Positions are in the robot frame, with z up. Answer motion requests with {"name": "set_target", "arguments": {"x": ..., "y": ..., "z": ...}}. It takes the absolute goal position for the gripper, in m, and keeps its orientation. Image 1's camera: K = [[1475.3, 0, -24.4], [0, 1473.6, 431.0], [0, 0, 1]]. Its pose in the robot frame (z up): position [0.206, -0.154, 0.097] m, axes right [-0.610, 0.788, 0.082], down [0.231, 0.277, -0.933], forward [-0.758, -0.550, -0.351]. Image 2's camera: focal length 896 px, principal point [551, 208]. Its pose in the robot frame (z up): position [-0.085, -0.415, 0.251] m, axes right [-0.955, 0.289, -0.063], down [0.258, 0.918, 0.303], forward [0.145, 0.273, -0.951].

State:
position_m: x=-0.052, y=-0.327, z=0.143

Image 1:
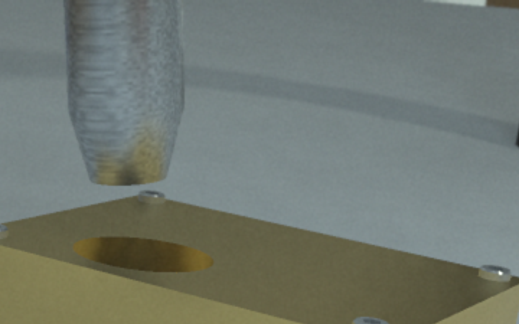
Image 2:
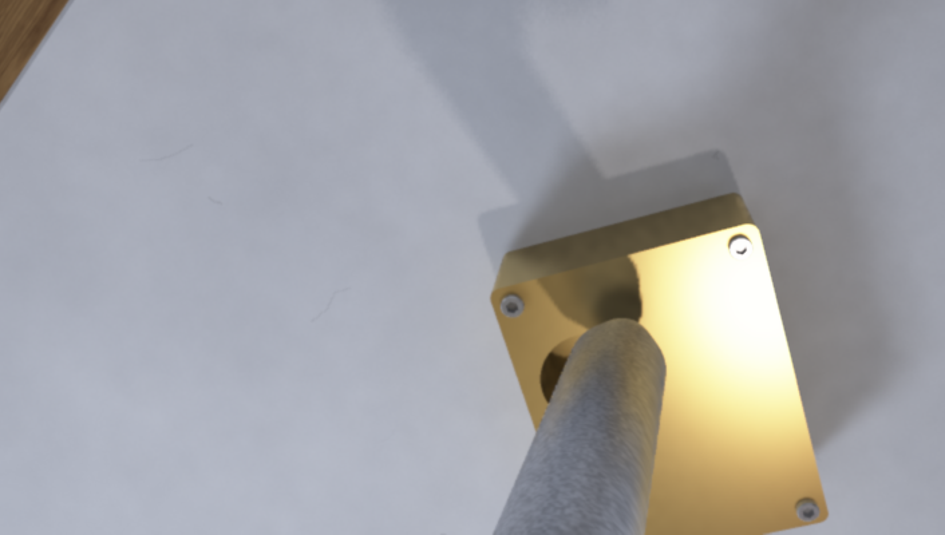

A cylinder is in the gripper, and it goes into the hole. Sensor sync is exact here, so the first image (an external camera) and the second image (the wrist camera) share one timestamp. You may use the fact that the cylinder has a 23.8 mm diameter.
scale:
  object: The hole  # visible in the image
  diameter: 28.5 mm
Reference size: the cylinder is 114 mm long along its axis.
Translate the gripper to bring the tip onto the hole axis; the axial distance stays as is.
{"name": "set_target", "arguments": {"x": -0.040, "y": -0.314, "z": 0.143}}
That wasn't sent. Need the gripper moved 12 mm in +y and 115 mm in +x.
{"name": "set_target", "arguments": {"x": 0.063, "y": -0.315, "z": 0.143}}
